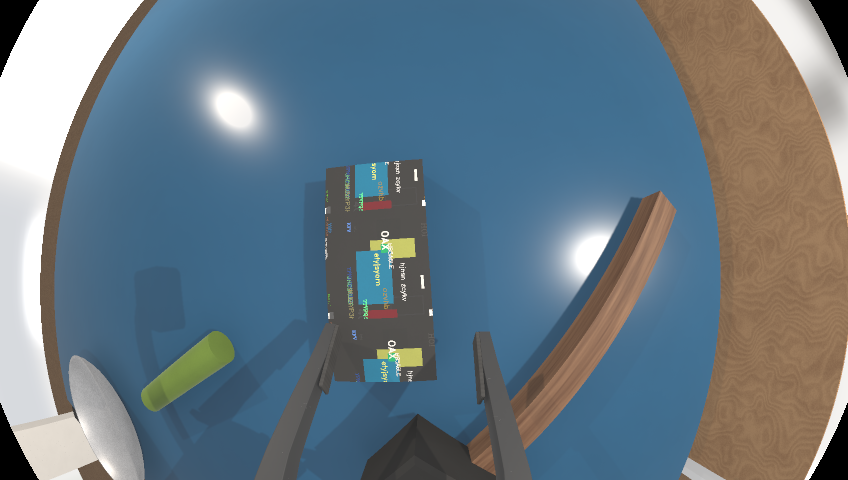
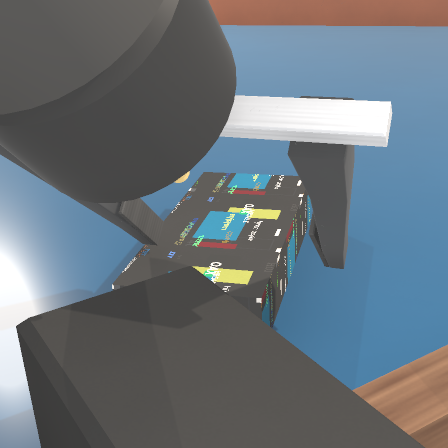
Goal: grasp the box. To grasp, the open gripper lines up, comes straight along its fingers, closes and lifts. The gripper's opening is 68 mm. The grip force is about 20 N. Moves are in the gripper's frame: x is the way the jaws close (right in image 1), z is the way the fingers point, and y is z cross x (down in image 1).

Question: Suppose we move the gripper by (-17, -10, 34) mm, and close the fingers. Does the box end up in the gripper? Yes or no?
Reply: Yes
